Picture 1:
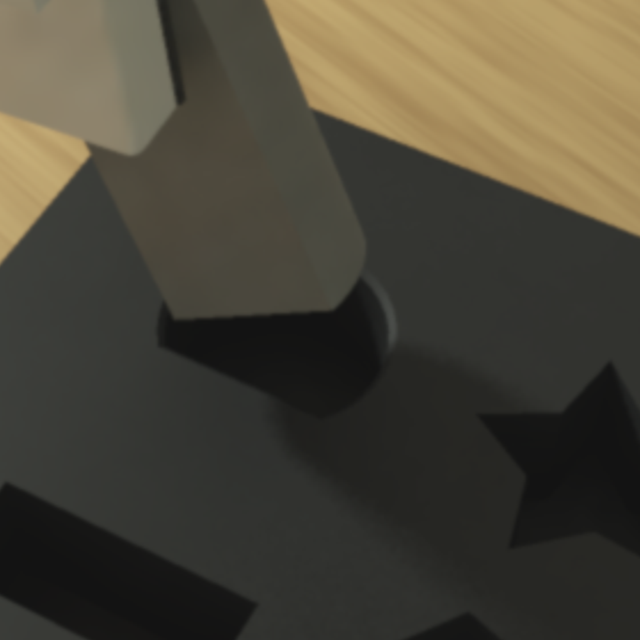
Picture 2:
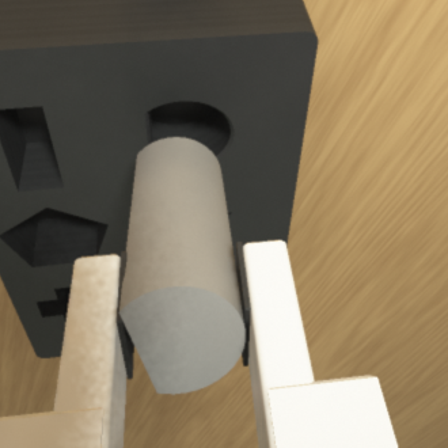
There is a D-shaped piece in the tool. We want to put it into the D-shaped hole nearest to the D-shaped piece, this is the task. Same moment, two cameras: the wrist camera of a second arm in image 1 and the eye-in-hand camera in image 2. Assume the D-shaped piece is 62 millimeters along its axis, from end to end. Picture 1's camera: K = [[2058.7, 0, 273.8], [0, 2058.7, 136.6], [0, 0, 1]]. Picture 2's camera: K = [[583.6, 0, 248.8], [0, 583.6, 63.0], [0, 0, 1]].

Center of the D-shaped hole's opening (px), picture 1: (276, 327)
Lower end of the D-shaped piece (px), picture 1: (266, 272)
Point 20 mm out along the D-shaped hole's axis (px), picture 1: (277, 234)
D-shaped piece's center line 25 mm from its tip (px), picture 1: (201, 131)
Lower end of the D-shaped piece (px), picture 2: (175, 178)
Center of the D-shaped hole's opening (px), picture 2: (182, 138)
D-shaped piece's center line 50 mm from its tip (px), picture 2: (176, 300)
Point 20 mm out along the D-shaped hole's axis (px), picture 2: (186, 190)
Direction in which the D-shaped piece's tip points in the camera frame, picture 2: [-0.12, -0.34, 0.93]
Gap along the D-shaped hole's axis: 15.4 mm
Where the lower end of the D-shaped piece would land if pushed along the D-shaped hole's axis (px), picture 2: (172, 139)
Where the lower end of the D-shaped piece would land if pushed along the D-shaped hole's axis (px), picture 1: (267, 343)

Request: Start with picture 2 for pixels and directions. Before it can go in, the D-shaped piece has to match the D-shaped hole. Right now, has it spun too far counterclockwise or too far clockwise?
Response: counterclockwise

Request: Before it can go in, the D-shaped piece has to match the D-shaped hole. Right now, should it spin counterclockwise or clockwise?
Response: clockwise

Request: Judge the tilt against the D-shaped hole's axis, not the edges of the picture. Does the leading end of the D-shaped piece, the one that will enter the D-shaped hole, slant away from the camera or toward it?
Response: away

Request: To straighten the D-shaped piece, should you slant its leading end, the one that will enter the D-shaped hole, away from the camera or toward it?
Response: toward

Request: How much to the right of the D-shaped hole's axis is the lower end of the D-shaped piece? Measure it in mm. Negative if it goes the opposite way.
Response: -3.0

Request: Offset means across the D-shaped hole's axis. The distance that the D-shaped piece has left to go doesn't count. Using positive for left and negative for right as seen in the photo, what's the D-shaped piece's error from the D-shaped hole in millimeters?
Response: +3.0 mm

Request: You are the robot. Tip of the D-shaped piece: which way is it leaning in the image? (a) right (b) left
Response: a
